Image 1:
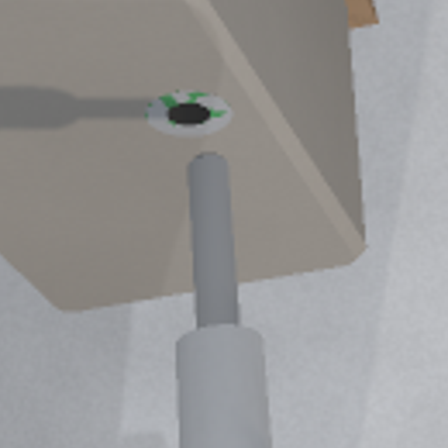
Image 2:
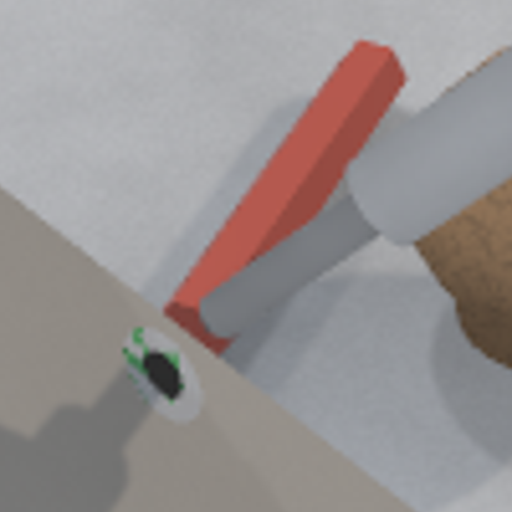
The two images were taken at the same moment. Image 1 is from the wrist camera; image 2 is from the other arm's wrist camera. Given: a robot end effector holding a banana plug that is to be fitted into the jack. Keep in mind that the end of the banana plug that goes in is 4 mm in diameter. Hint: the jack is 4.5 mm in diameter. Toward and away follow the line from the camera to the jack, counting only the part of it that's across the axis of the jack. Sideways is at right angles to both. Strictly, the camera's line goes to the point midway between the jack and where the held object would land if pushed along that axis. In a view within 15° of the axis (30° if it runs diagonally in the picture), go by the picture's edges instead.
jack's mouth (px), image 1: x=188, y=114
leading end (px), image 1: x=207, y=159
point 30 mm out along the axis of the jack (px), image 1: x=187, y=421
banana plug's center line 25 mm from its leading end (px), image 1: x=224, y=423
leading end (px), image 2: x=210, y=321
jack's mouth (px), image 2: x=163, y=374
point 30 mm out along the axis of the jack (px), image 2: x=444, y=184
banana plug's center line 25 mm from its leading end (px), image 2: x=451, y=153
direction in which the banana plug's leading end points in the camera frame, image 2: [-0.71, 0.49, 0.50]
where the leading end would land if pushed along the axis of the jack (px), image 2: x=162, y=354
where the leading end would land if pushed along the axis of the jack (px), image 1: x=207, y=108
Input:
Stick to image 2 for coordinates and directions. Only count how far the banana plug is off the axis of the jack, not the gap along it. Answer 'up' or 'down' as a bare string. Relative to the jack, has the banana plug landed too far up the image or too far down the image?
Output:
up
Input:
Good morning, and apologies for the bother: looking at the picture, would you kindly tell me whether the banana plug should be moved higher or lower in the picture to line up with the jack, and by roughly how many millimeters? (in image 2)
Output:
Lower, by 1 mm
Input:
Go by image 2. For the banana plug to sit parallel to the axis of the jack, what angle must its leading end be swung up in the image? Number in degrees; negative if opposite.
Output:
1
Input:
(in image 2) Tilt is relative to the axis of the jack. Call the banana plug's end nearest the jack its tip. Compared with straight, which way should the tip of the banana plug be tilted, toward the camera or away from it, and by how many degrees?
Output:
Away from the camera, 3°
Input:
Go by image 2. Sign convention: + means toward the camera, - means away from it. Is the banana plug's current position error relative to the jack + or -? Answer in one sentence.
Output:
The error is -.
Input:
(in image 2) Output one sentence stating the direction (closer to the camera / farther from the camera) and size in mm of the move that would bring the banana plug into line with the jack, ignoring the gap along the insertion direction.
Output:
Move it 2 mm closer to the camera.
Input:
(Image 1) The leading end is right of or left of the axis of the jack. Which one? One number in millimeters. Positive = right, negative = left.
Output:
2
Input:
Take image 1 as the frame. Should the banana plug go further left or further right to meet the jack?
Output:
left
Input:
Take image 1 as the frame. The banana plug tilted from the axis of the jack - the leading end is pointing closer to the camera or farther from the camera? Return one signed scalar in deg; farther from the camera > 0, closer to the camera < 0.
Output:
0
